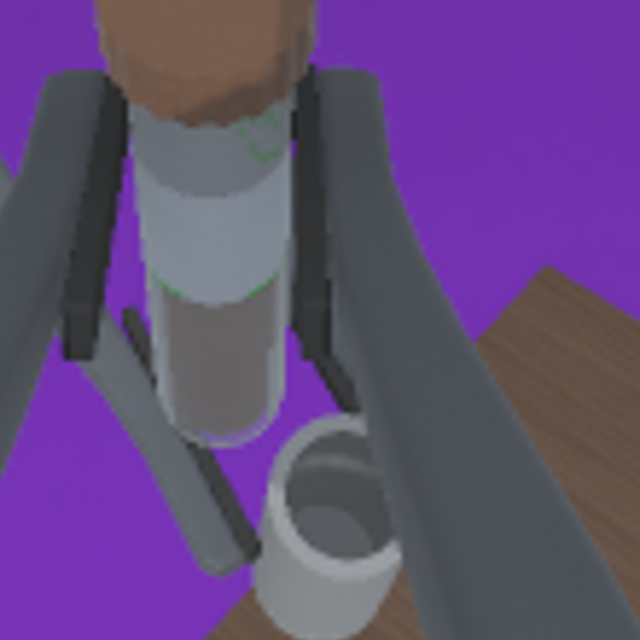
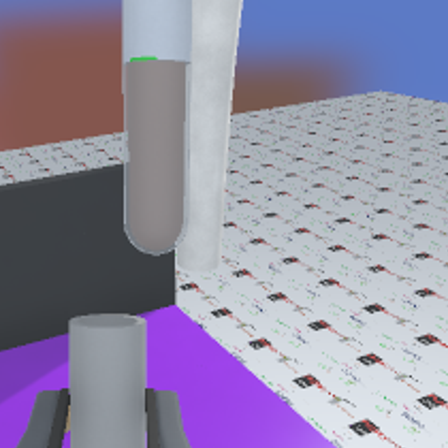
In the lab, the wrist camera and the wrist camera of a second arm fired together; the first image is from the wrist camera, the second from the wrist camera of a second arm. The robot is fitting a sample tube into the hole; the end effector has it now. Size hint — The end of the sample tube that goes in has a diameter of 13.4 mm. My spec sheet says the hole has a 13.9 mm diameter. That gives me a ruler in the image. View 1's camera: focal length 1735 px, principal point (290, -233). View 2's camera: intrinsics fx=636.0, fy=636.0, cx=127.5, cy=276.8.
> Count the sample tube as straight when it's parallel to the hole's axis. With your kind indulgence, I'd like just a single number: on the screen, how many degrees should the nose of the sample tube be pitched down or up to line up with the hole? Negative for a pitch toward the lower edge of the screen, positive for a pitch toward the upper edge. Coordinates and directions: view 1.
+6°
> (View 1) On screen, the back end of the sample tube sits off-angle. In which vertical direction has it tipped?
Up
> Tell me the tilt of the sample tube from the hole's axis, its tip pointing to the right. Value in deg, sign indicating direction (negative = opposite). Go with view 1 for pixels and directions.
3
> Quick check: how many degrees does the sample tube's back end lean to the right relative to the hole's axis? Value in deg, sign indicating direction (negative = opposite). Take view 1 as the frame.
-3
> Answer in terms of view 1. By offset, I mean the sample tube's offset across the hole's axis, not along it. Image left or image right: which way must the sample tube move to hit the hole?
Image right
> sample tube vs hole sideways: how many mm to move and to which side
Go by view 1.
14.8 mm, right
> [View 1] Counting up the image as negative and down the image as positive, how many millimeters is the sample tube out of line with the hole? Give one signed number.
-4.9 mm
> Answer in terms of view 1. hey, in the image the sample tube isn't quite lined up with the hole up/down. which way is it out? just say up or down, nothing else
up
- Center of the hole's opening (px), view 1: (346, 494)
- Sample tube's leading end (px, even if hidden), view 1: (221, 404)
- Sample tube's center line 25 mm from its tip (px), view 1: (217, 298)
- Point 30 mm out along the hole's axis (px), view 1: (374, 417)
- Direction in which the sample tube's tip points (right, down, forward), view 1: [-0.01, 0.68, 0.74]
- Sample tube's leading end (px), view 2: (156, 253)
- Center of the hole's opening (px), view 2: (107, 320)
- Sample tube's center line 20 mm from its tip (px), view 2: (156, 156)
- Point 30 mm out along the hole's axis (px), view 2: (107, 189)
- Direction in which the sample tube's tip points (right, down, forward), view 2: [0.01, 0.97, 0.23]
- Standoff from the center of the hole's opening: 16.3 mm
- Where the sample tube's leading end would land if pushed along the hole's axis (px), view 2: (155, 330)
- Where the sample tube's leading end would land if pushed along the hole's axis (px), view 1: (216, 446)
